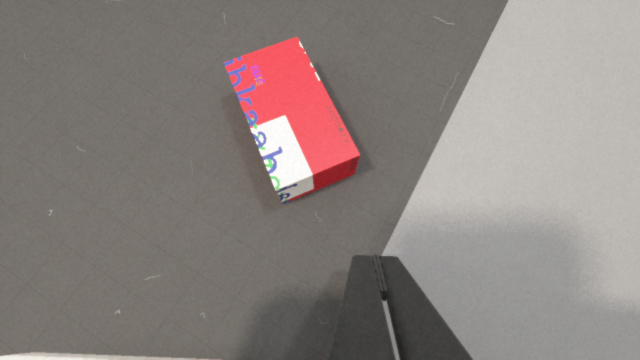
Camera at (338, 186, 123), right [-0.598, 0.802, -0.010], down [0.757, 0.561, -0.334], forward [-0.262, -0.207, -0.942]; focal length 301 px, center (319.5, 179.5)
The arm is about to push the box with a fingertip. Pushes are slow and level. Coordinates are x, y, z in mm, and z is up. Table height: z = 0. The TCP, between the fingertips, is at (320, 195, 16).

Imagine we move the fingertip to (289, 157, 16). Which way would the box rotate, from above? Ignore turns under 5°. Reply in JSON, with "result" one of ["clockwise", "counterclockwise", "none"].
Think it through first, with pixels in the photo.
The push goes from (374, 259) to (337, 137).
In the photo, it goes mostly up.
The center of mass is at (290, 119). Projected to the push's height, it's at (288, 112).
The push's line passes right of the center of mass.
Pushing up, right of the center of mass, turns it counterclockwise.
Answer: {"result": "counterclockwise"}

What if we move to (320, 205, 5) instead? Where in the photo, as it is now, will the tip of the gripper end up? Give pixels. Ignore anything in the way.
(393, 279)

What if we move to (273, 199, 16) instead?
(450, 165)

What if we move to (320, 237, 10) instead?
(477, 338)

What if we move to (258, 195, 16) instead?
(460, 130)
